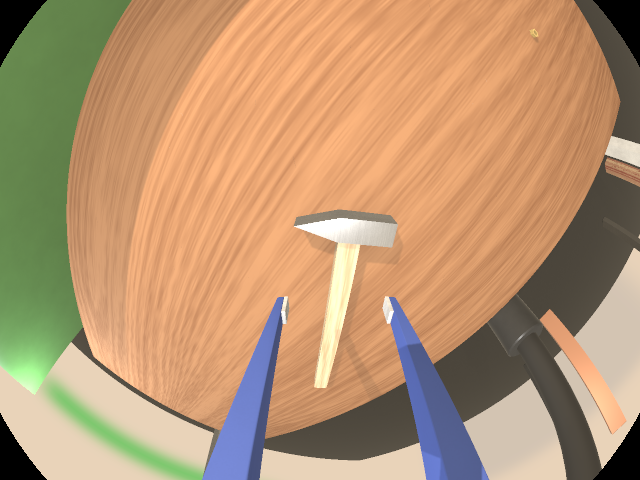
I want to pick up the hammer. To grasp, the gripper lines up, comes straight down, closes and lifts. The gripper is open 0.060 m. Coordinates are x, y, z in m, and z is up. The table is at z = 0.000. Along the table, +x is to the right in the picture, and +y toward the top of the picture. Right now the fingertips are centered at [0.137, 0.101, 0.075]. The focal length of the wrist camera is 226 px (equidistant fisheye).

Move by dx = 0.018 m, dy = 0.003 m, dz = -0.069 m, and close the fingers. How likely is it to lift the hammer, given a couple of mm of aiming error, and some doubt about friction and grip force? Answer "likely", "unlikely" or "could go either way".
could go either way
